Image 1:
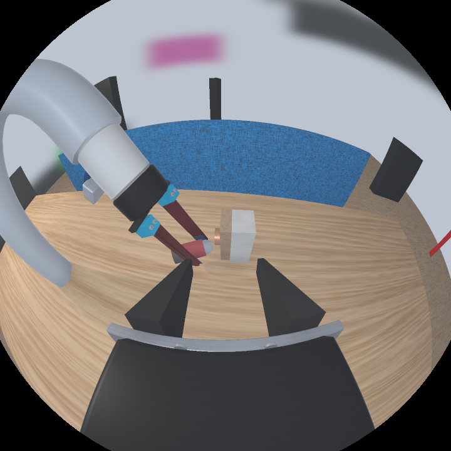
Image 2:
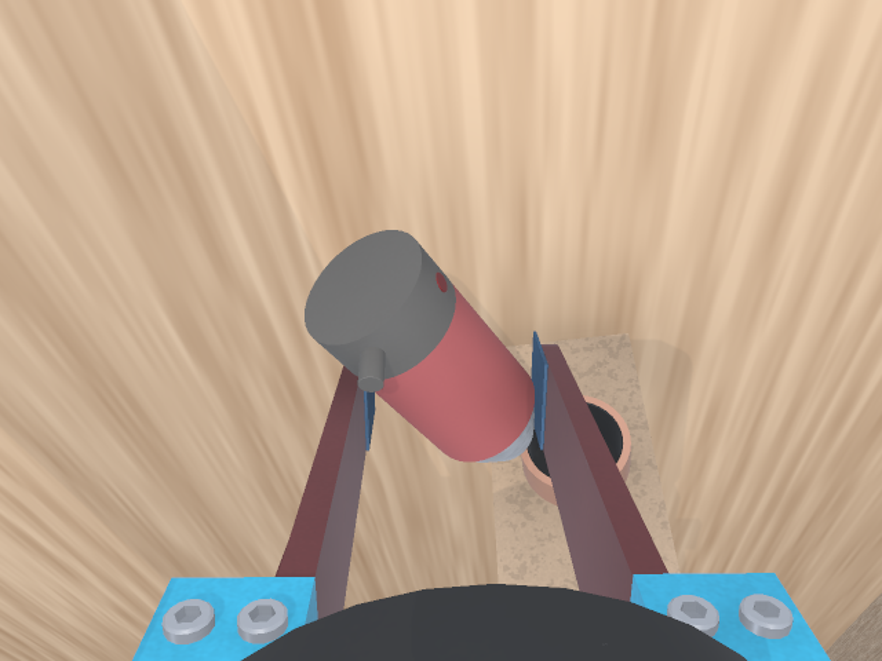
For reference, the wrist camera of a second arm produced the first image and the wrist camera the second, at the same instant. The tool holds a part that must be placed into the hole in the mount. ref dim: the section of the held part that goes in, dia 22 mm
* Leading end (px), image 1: (212, 245)
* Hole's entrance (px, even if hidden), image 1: (215, 236)
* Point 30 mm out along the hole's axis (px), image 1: (196, 235)
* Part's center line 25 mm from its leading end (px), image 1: (196, 249)
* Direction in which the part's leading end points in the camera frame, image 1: [0.95, -0.25, 0.19]
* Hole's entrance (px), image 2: (574, 440)
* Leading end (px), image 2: (508, 435)
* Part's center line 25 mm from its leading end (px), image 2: (457, 383)
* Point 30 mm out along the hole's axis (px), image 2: (569, 368)
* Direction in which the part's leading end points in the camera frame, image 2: [0.51, 0.56, 0.66]
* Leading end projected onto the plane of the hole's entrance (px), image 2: (509, 442)
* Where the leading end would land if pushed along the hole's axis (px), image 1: (214, 245)

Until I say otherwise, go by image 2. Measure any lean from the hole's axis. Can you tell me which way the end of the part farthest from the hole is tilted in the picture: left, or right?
Left

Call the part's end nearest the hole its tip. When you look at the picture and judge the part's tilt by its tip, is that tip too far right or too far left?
The tip is too far right.

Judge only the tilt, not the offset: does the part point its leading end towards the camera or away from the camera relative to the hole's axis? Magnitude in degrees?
1° towards

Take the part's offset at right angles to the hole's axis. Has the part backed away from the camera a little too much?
Yes

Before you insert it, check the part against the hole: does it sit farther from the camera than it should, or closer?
Farther
